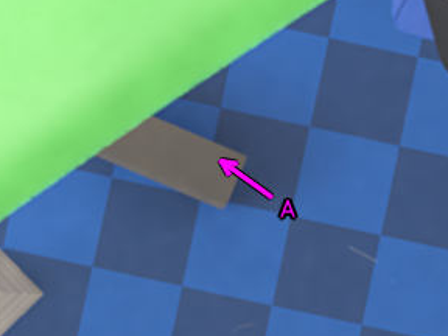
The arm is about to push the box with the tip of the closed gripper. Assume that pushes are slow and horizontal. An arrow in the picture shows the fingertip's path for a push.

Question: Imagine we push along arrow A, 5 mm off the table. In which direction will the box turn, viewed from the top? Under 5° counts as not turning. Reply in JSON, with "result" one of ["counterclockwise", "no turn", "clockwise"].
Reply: {"result": "counterclockwise"}

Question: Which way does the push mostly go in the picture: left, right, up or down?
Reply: left

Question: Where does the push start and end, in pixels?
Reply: From [270, 196] to [221, 161]
